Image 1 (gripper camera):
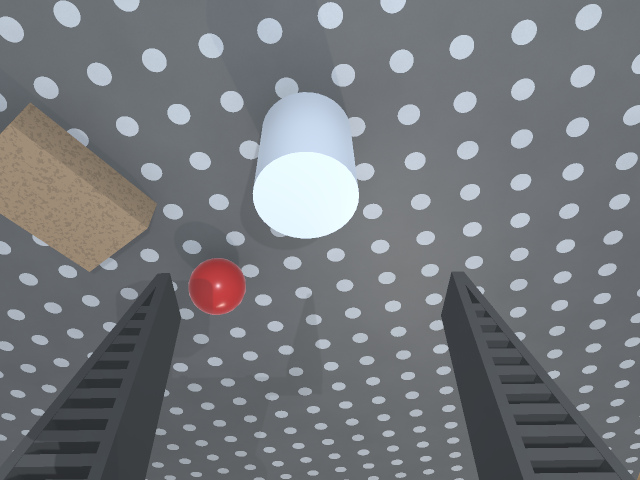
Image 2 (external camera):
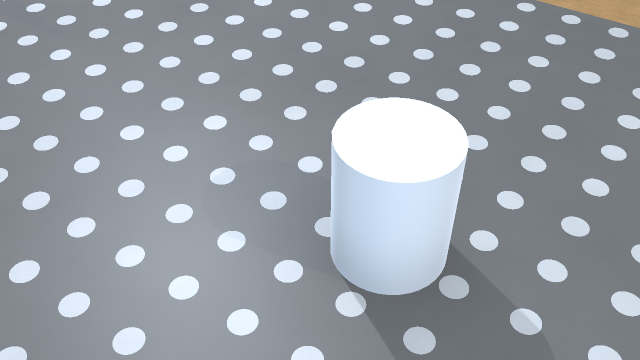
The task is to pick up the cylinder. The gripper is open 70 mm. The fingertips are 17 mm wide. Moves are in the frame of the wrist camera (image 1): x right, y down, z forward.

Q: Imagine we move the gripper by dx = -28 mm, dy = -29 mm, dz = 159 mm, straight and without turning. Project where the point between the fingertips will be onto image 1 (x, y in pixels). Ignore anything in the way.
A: (266, 213)

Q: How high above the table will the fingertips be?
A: 43 mm

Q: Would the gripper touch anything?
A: Yes.

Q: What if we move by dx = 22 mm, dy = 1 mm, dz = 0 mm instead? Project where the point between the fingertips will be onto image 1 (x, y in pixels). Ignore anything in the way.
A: (395, 298)

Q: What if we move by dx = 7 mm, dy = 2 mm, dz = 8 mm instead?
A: (337, 300)

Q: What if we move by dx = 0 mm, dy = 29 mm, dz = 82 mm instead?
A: (314, 343)
